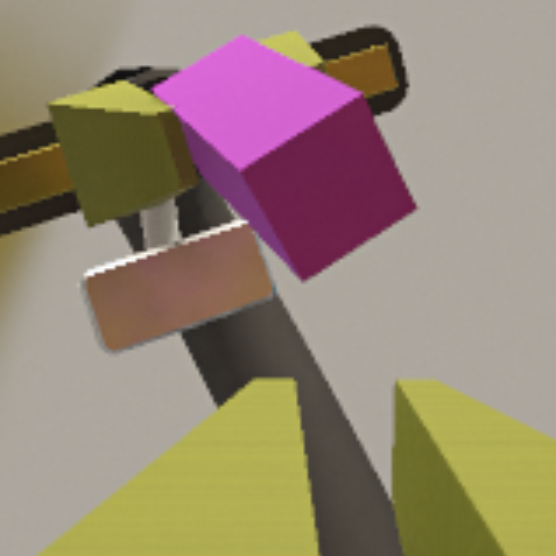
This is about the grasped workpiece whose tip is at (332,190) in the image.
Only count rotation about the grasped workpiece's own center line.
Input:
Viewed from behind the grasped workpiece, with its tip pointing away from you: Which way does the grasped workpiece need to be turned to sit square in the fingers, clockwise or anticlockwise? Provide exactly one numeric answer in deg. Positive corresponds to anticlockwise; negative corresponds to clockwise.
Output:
15
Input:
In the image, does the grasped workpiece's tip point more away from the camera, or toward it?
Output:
Toward
